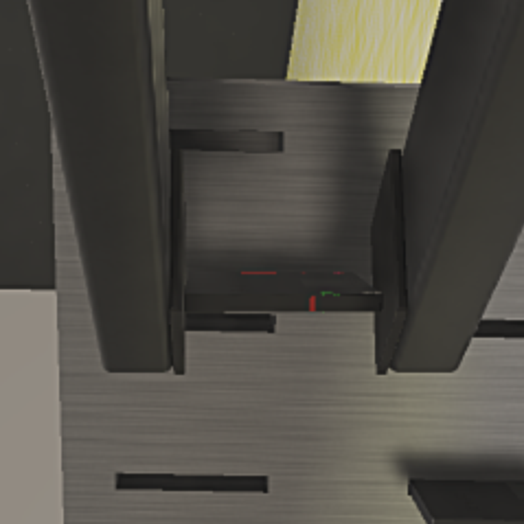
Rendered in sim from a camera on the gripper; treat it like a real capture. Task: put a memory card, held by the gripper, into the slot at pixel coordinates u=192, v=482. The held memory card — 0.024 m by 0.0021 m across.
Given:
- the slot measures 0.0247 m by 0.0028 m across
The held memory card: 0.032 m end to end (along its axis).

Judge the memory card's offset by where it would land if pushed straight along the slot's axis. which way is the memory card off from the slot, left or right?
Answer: right
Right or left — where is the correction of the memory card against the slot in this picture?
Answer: Left
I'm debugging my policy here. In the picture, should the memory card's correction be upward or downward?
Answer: Downward
